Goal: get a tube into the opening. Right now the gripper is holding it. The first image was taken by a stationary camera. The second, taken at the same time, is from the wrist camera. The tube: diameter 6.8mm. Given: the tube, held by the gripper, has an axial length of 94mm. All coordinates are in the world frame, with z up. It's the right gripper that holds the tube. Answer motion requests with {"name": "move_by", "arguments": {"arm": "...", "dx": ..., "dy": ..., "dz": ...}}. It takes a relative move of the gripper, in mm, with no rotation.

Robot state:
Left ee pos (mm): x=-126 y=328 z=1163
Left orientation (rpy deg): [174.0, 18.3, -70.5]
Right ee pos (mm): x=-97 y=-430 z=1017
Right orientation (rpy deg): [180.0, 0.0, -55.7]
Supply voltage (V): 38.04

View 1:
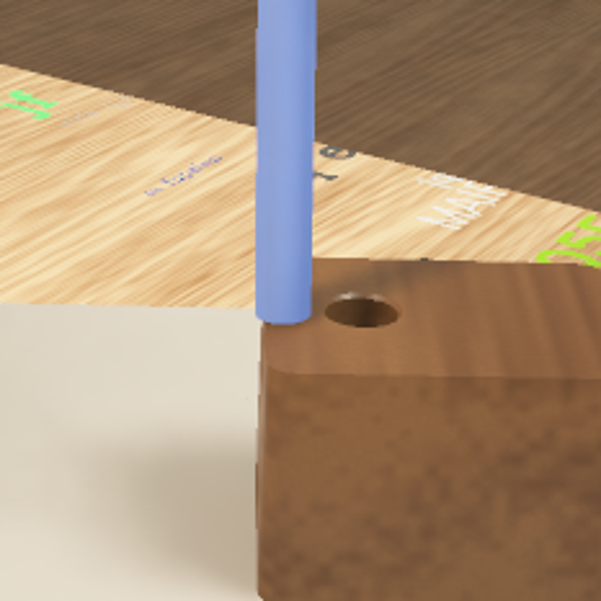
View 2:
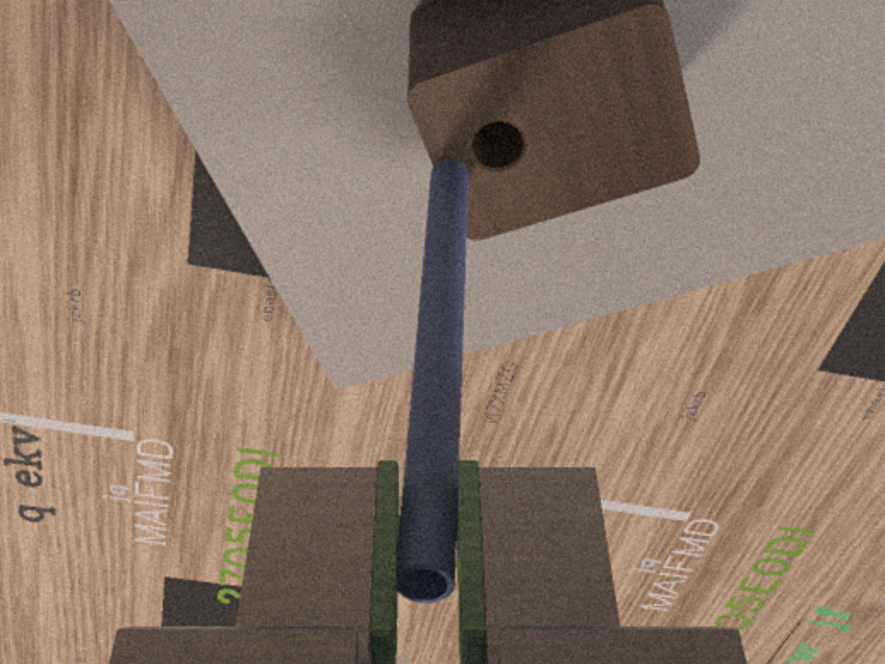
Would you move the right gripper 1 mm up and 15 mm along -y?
{"name": "move_by", "arguments": {"arm": "right", "dx": 0, "dy": -15, "dz": 1}}
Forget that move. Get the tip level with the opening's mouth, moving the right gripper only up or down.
{"name": "move_by", "arguments": {"arm": "right", "dx": 0, "dy": 0, "dz": 0}}
